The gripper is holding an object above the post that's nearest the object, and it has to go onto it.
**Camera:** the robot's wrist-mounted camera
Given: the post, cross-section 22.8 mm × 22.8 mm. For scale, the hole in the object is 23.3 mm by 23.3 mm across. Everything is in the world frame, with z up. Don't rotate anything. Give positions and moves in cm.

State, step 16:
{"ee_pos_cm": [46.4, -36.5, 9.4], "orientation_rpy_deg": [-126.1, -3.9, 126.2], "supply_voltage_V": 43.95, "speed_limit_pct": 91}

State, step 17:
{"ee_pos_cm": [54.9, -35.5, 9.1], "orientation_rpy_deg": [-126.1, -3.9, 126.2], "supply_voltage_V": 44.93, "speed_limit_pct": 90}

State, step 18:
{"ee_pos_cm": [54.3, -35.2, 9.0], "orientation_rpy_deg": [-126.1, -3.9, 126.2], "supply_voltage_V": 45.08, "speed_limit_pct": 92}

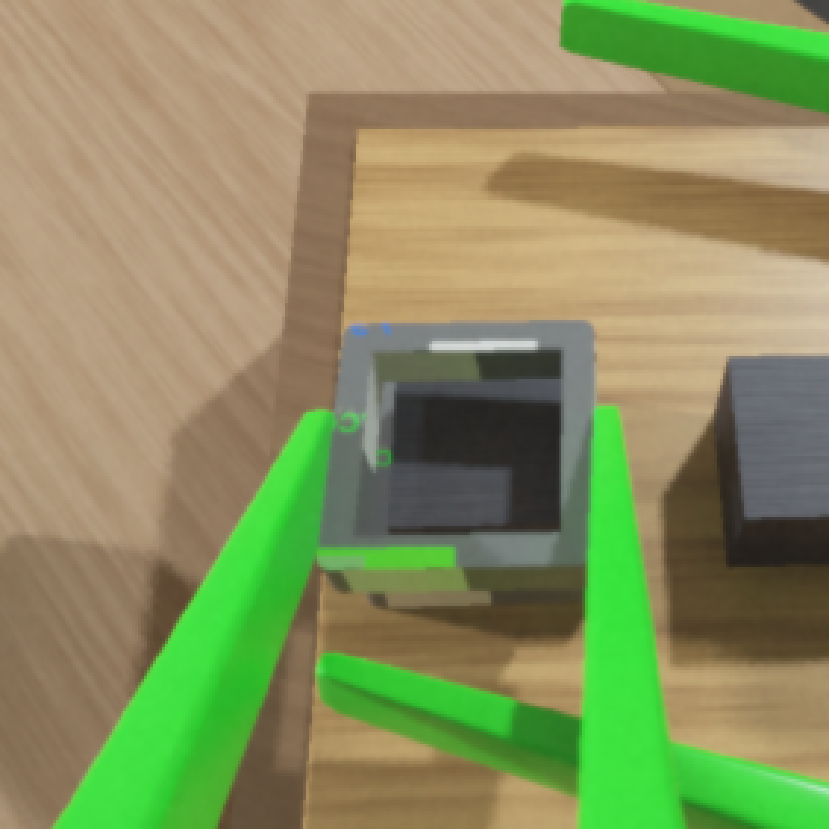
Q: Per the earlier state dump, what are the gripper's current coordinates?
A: [54.3, -35.2, 9.0]
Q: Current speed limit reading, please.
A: 92%
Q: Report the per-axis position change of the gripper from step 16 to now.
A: [7.9, 1.3, -0.4]
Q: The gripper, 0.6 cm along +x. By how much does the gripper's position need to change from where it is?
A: [0.6, 0.0, 0.0]
